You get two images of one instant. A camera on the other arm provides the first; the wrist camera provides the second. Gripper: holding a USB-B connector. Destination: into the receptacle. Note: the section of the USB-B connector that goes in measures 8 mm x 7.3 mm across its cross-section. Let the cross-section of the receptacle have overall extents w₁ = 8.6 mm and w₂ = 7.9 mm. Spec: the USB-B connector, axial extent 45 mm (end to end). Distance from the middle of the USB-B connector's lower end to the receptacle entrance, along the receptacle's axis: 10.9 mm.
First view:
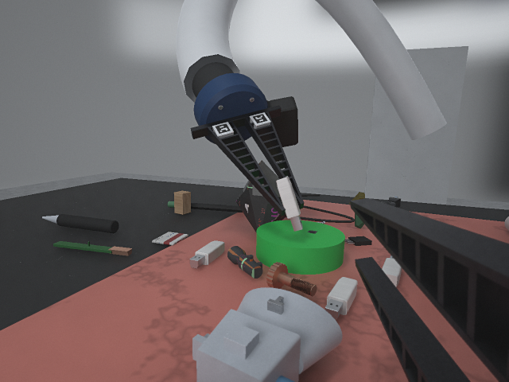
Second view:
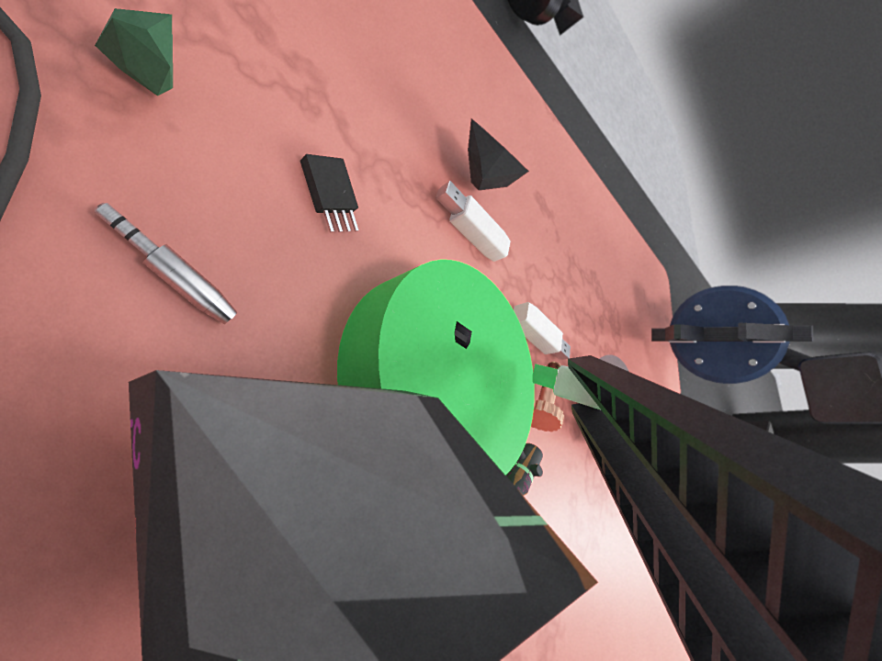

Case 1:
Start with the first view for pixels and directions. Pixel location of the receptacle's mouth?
(312, 231)

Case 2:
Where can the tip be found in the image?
(298, 229)

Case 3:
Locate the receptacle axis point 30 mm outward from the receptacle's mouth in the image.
(314, 200)

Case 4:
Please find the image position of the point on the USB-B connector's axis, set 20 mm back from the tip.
(291, 207)

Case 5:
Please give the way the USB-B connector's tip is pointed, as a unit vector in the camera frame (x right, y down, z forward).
[0.31, 0.95, 0.02]

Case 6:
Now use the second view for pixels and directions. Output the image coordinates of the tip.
(539, 374)

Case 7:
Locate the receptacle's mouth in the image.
(462, 335)

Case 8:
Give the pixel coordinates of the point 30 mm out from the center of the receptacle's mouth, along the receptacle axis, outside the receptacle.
(535, 316)

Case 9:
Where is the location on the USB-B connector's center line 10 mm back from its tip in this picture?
(560, 380)

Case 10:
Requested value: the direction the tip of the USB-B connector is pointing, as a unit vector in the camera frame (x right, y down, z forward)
[-0.59, -0.13, 0.79]

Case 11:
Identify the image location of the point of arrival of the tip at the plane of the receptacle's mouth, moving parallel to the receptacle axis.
(515, 377)

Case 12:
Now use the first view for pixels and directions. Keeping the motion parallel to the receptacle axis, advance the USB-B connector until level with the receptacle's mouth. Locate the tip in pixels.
(298, 242)

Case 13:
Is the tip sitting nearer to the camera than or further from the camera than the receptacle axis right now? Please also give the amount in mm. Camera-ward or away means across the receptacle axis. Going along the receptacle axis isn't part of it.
30.7 mm nearer

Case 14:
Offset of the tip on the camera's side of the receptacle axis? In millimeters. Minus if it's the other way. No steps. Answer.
30.7

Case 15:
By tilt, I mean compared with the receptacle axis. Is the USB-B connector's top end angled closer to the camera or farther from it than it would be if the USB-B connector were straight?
It's angled farther from the camera.

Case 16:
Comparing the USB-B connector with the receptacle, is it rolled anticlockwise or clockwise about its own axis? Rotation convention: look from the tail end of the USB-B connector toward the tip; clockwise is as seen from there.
Anticlockwise

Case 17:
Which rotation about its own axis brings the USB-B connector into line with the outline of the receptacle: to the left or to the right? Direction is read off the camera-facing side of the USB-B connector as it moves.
Left

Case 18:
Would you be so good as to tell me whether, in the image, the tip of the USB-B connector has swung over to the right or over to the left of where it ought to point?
It has swung 21° over to the right.

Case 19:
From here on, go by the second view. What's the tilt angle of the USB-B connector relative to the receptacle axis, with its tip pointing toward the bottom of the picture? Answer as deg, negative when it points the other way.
-18
